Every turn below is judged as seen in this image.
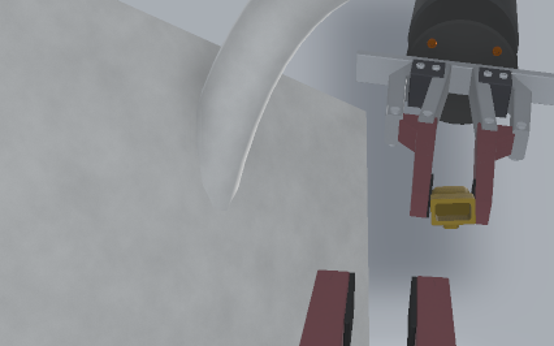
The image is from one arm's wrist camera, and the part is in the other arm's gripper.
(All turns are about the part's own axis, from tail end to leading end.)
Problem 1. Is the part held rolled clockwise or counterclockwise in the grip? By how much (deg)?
8.5° counterclockwise
